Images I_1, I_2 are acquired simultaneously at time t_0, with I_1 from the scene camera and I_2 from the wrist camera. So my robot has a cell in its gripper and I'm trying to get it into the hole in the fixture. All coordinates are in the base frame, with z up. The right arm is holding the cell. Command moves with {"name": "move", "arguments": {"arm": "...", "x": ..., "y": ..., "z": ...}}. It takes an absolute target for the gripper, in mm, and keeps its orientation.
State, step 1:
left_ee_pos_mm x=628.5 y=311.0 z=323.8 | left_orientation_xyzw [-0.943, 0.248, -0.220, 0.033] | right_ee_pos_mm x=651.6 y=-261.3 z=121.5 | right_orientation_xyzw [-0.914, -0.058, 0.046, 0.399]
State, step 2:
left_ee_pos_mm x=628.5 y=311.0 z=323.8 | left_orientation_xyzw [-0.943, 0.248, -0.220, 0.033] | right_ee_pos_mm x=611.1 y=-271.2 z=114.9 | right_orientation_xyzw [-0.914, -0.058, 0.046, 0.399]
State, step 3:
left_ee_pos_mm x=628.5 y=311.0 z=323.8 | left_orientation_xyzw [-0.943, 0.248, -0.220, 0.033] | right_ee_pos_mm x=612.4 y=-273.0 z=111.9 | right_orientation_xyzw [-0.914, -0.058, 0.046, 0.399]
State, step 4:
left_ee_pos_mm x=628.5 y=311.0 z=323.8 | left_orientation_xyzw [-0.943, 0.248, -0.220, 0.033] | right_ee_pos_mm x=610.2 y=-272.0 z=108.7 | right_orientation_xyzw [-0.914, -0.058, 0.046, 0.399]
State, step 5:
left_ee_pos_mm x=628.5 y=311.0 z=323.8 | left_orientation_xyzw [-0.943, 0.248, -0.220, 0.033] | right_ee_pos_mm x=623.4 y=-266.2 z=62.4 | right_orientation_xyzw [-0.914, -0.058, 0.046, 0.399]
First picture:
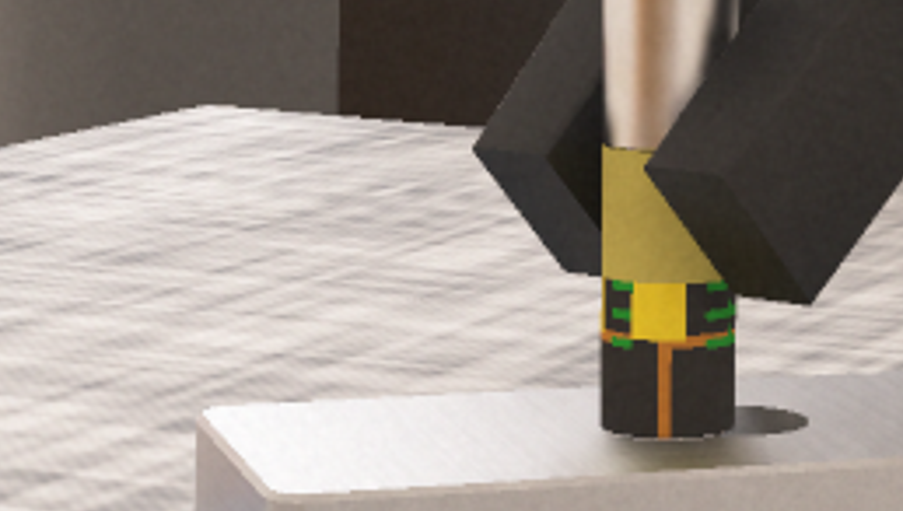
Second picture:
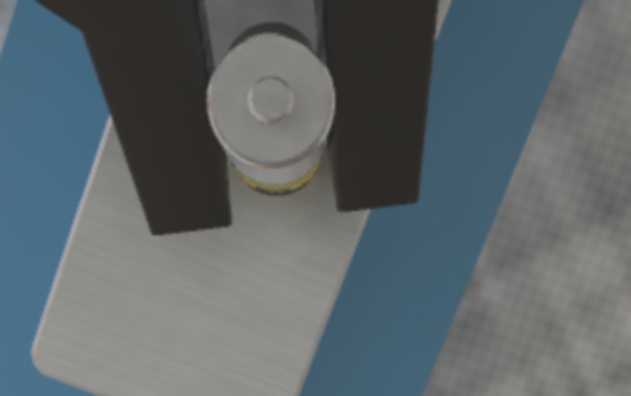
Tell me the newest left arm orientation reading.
[-0.943, 0.248, -0.220, 0.033]
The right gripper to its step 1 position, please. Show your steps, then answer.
Now at x=623.4 y=-266.2 z=62.4
Move by x=28.2 y=4.9 z=59.1
x: 623.4 + 28.2 = 651.6
y: -266.2 + 4.9 = -261.3
z: 62.4 + 59.1 = 121.5
Answer: {"name": "move", "arguments": {"arm": "right", "x": 651.6, "y": -261.3, "z": 121.5}}
